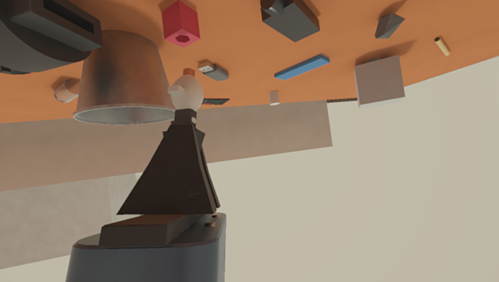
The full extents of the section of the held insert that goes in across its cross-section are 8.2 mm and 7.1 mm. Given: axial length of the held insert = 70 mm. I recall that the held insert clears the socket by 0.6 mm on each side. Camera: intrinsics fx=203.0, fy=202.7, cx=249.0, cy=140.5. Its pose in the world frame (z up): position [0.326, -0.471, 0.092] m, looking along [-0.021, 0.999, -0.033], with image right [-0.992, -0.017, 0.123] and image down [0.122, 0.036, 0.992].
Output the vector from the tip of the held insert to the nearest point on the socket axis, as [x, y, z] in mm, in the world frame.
[1.8, -0.4, 0.0]
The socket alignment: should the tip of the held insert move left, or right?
Left
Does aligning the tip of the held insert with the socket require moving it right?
No
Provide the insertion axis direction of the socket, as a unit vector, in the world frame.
[0.00, 0.00, -1.00]
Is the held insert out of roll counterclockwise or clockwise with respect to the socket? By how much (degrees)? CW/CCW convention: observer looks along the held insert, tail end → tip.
Hard to tell from this view: somewhere between 28° clockwise and 5° counterclockwise. I'd look again from closer, or from another side.
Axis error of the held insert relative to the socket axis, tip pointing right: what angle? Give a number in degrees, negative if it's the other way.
10
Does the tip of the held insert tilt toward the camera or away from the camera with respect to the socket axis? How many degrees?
Away, 10°
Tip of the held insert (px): (189, 71)
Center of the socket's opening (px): (182, 39)
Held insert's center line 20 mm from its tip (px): (187, 100)
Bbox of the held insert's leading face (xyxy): [183, 67, 194, 74]
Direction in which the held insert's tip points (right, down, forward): [0.00, -0.97, 0.24]
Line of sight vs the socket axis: 61°
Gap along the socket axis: 21 mm
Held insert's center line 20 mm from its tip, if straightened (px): (192, 102)
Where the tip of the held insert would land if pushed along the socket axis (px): (185, 39)
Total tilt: 14°
